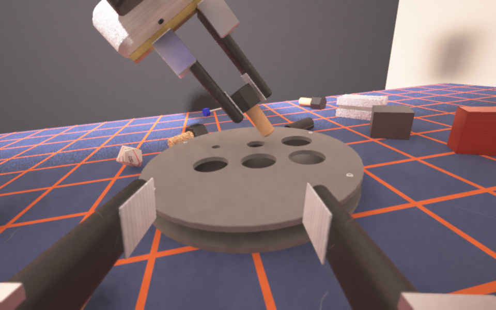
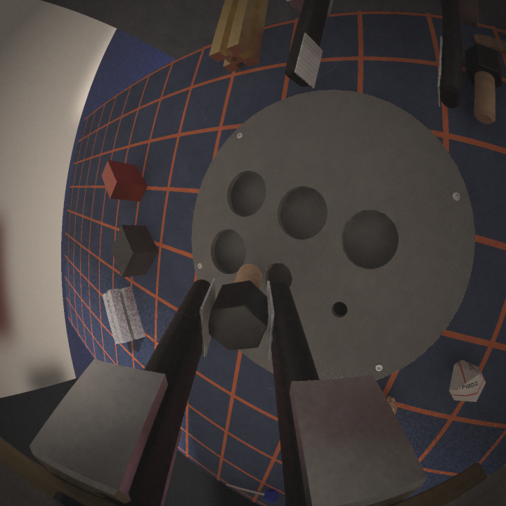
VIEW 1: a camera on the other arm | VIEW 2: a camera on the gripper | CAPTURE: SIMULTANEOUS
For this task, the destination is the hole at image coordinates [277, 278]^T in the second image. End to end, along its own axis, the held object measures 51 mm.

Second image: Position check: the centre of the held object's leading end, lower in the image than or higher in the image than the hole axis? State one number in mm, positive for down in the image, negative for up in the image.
-6.5
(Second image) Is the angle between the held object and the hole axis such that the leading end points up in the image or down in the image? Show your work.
Leading end at [250, 273]
50 mm back along its center line: [236, 328]
If it were straight, that would be at [184, 285]
The difference has a component of 52.0 px down in the image
At about 2.46 px/mm, that's 52.0 / 2.46 = 21.1 mm
Its back end leans asin(21.1 / 50) = 25° that way, so its leading end points up in the image
Final answer: up
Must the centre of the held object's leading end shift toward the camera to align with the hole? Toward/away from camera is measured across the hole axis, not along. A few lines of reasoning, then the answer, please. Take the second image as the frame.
The second image: leading end at [250, 273], hole at [277, 278]
The first image: leading end at [269, 134], hole at [256, 143]
Let g be the gap along the axis, d the offset away from the second image's camera, and s the offset downward in the second image
s ≈ -6.5 mm
In the second image it looks 14.5 mm out along the axis: 0.47 g + 0.88 d + 0.04 s = 14.5
In the first image it looks 8.5 mm out along the axis: 0.94 g + 0.22 d + 0.27 s = 8.5
Solving: g = 8.0 mm, d = 12.5 mm
Final answer: yes
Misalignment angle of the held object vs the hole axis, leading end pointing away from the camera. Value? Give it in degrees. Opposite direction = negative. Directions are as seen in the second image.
21
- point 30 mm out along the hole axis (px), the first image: [254, 113]
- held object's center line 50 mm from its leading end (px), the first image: [239, 91]
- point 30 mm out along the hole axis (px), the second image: [248, 286]
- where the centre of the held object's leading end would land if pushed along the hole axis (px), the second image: [257, 271]
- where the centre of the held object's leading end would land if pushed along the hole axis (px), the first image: [269, 141]
